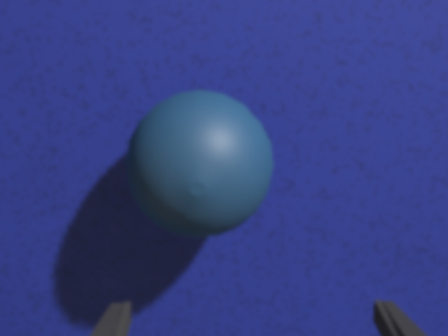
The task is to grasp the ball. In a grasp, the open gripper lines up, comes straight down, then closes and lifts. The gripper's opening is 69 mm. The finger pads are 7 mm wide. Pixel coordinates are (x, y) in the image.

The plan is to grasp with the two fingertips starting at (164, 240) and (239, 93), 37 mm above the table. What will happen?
It's held firmly, and lifts cleanly.
